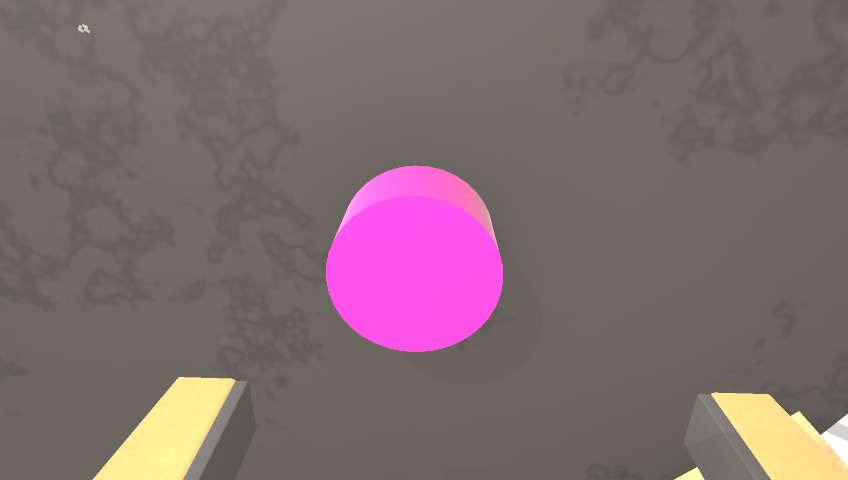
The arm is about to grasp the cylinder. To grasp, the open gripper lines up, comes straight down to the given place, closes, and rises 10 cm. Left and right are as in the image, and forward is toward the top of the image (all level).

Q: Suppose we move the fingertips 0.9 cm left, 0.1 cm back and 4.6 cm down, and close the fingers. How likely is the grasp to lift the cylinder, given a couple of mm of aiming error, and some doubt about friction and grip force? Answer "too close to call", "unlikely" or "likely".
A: too close to call

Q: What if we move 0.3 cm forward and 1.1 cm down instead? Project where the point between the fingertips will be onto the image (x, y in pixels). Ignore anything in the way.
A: [466, 354]

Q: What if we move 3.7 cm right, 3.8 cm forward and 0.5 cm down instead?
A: [748, 172]

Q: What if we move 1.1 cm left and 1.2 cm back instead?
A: [400, 465]

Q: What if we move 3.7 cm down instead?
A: [460, 292]

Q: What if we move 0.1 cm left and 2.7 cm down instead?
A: [457, 317]
